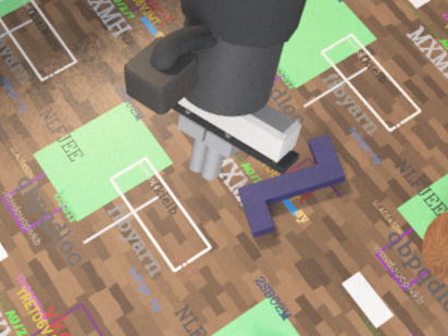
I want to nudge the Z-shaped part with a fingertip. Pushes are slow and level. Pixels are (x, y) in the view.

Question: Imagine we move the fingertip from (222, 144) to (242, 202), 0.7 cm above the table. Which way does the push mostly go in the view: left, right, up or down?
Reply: down

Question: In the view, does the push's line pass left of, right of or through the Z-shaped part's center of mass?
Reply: Left of it

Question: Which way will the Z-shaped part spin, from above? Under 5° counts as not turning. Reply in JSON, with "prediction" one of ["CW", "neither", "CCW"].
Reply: {"prediction": "CCW"}
